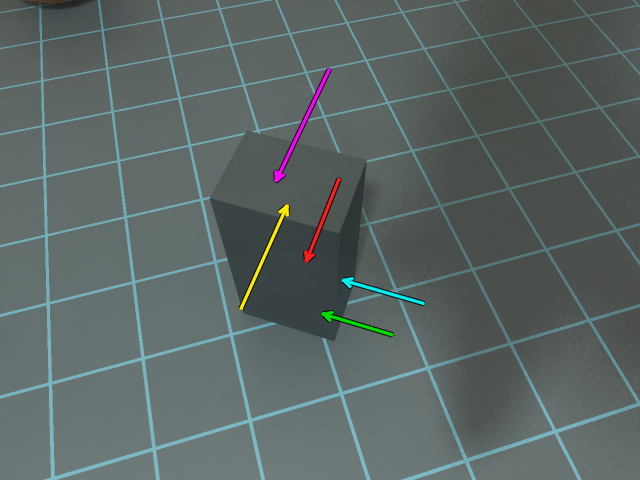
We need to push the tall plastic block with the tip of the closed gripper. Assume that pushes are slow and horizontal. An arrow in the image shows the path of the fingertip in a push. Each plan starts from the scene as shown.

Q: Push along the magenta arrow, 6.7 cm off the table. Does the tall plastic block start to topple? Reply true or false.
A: true

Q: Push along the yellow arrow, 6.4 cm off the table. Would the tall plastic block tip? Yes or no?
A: Yes
